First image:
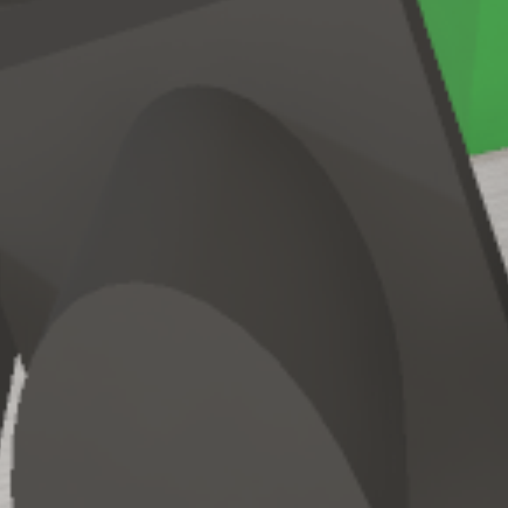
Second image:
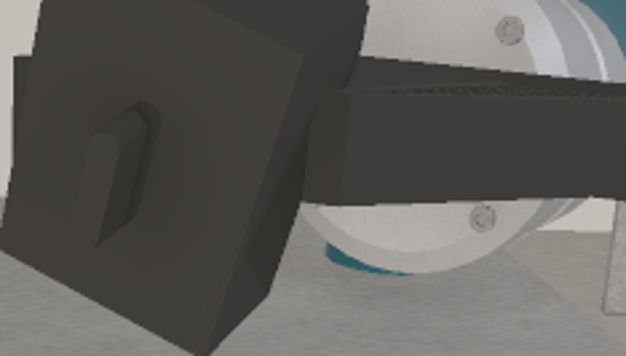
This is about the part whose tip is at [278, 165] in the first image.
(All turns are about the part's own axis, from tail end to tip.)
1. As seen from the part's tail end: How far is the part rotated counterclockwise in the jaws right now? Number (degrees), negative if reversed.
19
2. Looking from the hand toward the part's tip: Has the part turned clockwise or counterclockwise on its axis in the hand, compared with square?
counterclockwise
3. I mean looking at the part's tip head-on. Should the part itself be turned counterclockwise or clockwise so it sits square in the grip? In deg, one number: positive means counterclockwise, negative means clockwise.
19
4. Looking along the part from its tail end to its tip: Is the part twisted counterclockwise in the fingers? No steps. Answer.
yes
